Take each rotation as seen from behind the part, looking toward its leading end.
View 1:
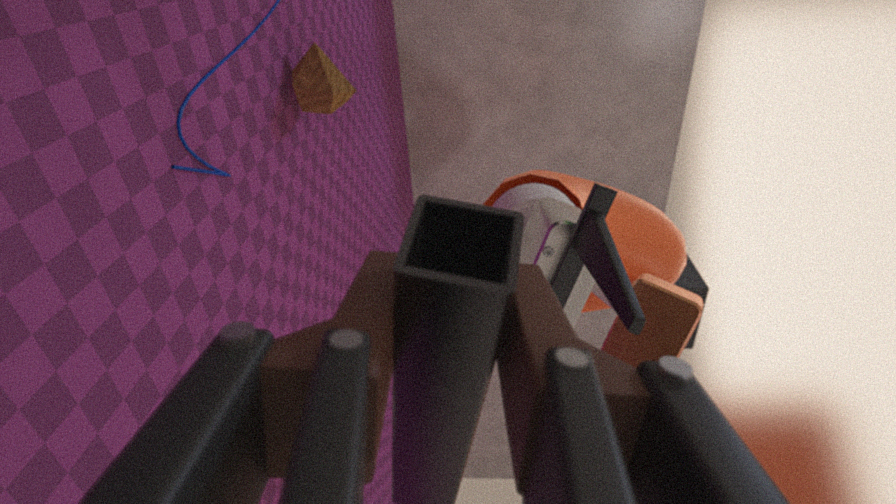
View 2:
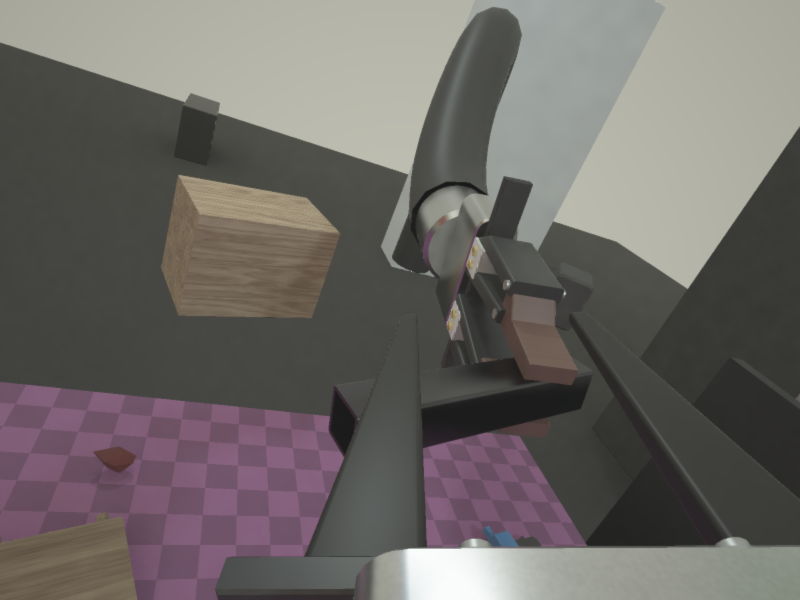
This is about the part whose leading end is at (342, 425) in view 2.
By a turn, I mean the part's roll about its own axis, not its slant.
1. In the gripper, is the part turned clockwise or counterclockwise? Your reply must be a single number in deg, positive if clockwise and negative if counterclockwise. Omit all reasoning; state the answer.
8
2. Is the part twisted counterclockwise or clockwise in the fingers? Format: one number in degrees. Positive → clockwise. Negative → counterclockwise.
8
